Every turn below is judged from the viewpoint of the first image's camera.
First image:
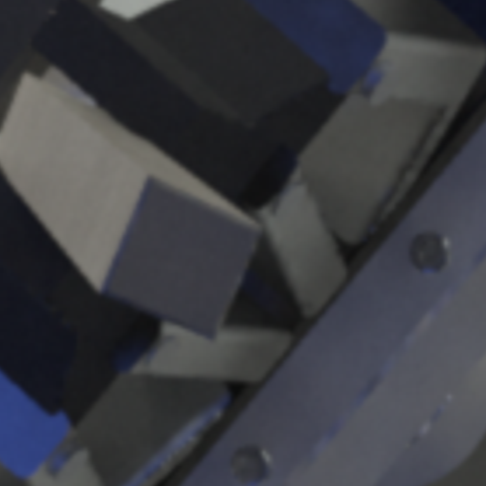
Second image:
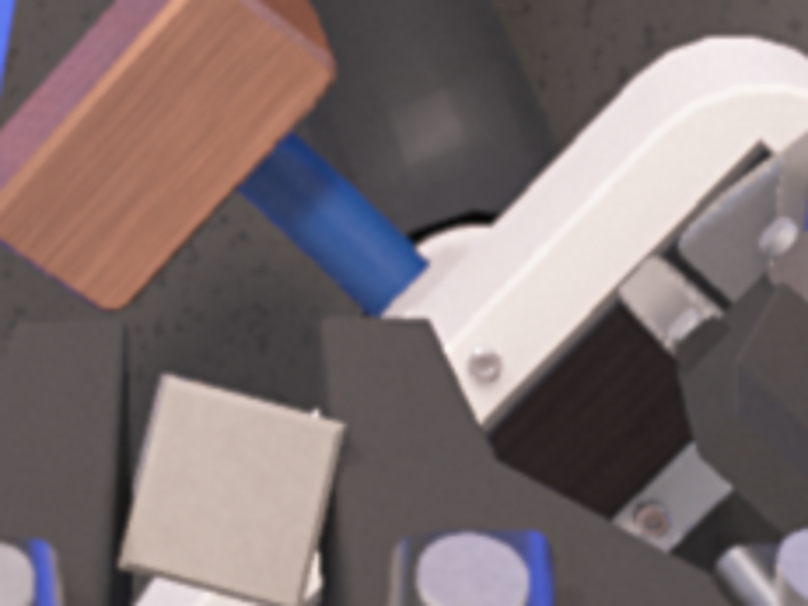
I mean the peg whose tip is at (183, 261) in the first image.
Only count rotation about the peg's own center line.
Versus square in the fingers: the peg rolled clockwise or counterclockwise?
Counterclockwise
